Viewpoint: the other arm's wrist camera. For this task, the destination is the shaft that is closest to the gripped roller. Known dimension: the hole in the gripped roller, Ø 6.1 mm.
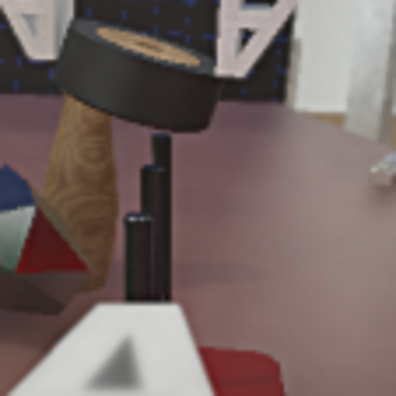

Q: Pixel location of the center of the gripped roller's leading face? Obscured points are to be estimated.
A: (129, 102)
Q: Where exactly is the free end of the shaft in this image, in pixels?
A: (151, 166)
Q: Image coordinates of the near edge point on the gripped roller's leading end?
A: (126, 122)
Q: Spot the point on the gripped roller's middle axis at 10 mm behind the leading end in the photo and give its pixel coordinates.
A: (144, 55)
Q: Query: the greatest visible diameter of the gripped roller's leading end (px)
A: 164
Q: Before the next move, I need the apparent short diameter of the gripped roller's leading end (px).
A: 35
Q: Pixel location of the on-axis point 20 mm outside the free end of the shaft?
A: (151, 71)
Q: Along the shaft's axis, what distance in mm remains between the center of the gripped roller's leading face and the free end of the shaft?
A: 14.6 mm
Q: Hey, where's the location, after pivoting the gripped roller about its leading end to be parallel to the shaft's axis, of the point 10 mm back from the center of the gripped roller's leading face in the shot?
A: (129, 52)
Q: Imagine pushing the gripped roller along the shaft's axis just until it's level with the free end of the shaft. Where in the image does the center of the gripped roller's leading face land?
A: (130, 175)
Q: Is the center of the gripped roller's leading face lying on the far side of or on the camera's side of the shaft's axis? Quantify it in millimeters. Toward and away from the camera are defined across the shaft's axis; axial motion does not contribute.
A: Hard to tell from this view: probably between 19.0 mm to the camera's side and 5.0 mm to the camera's side. I'd look again from closer, or from another side.
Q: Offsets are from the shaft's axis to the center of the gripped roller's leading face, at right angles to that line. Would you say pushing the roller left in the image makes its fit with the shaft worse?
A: Yes
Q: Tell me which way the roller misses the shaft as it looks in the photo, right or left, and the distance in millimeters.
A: Left, 4.4 millimeters
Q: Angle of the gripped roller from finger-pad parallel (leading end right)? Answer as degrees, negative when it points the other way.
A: -14.3
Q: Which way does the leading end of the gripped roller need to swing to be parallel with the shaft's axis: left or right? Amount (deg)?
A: 17.9° right
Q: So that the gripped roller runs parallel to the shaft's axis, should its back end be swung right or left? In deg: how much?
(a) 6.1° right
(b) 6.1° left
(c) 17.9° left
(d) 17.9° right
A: c
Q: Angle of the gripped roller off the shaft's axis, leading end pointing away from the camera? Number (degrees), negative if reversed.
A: 3.3
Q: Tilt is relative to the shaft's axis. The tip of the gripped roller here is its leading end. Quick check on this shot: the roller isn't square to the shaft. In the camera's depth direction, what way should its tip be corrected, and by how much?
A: Toward the camera, 3.3°
